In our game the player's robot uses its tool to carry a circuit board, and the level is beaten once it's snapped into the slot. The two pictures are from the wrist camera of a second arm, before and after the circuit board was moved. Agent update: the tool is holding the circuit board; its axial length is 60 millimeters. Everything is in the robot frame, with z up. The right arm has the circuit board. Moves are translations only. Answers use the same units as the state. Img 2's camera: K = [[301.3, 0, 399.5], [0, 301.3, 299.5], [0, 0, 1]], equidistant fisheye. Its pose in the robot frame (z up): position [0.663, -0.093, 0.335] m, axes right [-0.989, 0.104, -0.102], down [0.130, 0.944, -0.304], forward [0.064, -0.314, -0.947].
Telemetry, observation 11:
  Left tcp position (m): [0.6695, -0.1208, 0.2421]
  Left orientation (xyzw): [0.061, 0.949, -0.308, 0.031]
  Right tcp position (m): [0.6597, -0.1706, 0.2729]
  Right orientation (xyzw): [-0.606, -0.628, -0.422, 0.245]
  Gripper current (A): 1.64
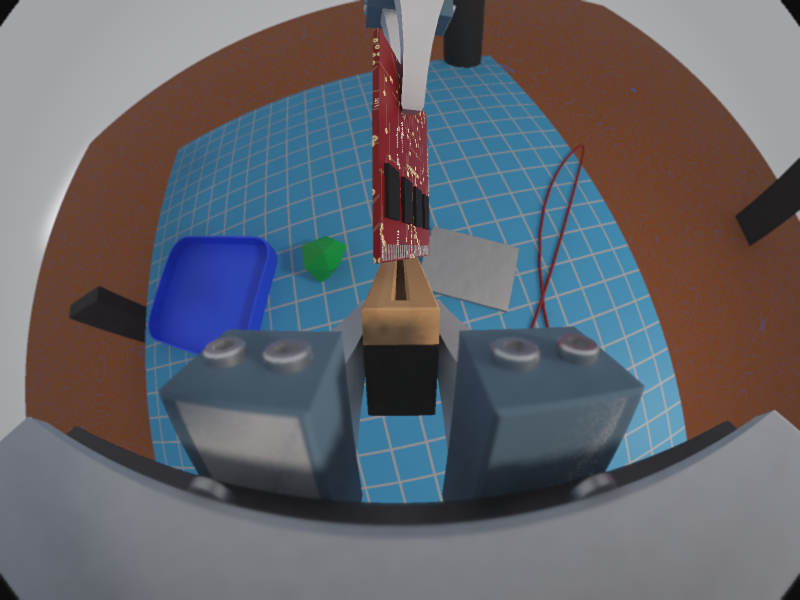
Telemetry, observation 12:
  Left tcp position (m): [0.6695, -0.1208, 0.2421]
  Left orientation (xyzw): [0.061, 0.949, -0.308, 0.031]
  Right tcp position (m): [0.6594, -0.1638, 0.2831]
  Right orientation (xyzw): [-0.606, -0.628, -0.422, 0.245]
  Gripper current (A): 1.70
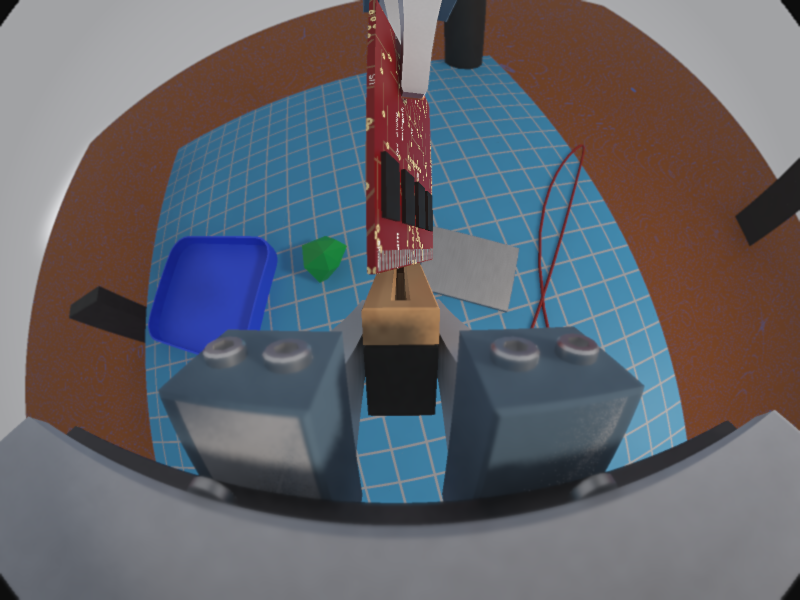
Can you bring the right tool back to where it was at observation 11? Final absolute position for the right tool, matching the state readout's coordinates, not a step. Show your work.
Now at [0.6594, -0.1638, 0.2831]
Move by [0.0003, -0.0068, -0.0102]
x: 0.6594 + 0.0003 = 0.6597
y: -0.1638 - 0.0068 = -0.1706
z: 0.2831 - 0.0102 = 0.2729
Final answer: [0.6597, -0.1706, 0.2729]
